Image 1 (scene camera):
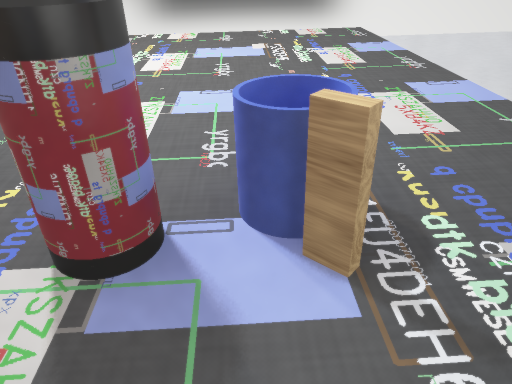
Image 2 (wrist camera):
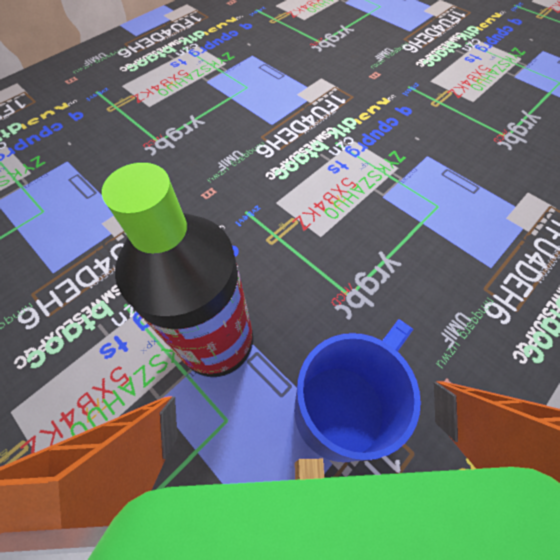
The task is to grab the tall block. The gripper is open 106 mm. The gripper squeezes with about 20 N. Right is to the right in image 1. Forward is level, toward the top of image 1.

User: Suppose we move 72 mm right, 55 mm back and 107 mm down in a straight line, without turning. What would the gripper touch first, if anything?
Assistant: Nothing
